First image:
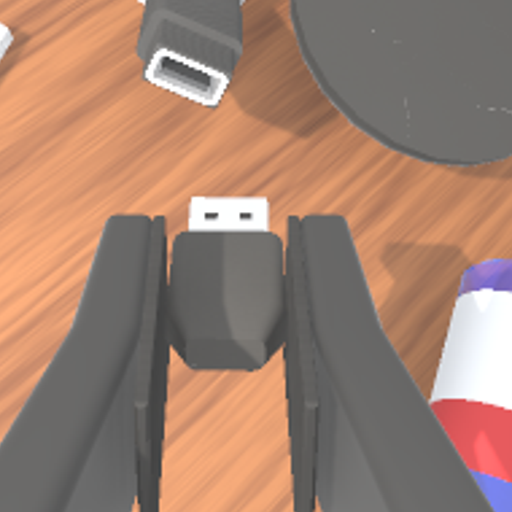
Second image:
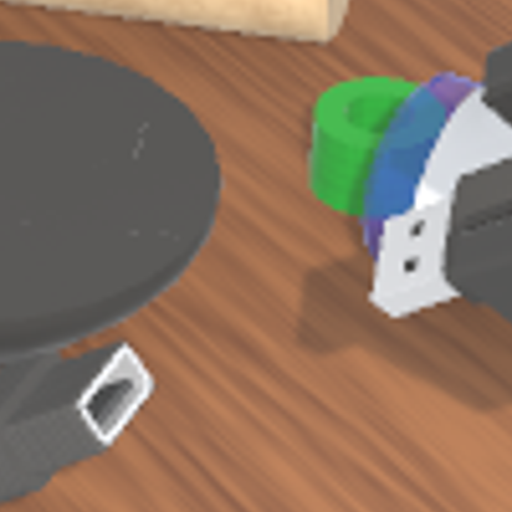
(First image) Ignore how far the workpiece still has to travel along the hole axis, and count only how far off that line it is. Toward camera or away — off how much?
4 mm away from the camera.
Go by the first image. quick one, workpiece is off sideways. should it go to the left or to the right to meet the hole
to the left
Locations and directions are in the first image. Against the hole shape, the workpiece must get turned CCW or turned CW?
CW
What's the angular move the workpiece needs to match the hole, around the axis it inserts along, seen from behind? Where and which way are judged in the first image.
25 degrees clockwise
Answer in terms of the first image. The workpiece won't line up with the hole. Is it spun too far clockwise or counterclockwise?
It's spun 25° too far counterclockwise.
